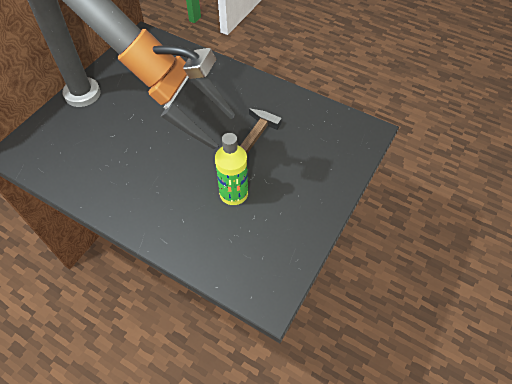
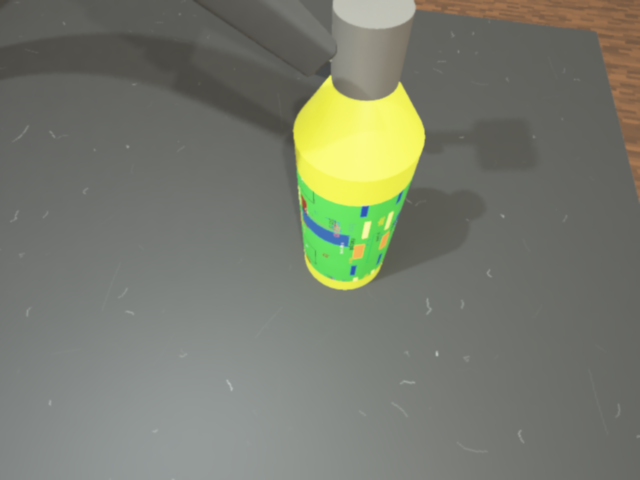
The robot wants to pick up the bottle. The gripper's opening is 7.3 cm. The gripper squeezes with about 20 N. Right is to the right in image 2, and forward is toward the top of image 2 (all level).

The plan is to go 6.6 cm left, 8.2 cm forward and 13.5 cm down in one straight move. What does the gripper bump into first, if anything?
Nothing
